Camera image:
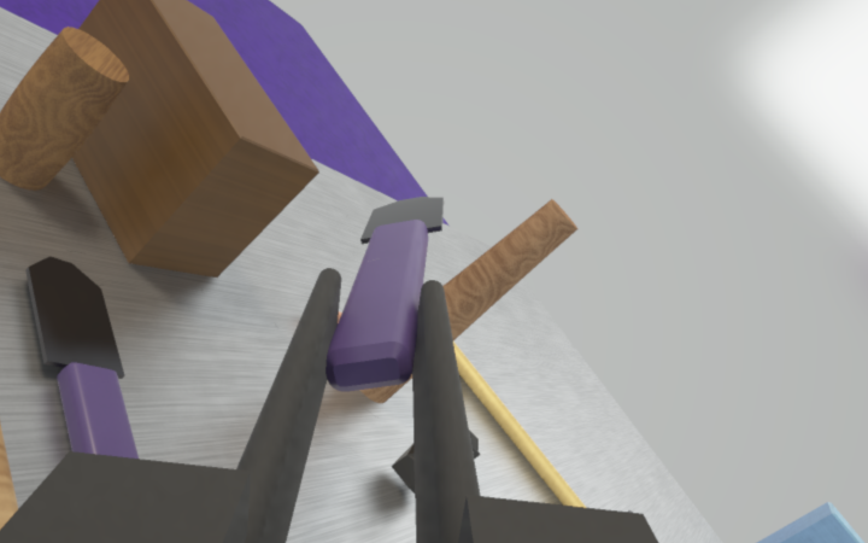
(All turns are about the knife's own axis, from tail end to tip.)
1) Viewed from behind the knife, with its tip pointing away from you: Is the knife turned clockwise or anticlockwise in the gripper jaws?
anticlockwise
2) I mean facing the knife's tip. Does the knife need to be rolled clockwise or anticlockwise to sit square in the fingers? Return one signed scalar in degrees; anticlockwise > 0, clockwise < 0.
18
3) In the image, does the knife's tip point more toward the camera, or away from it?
away
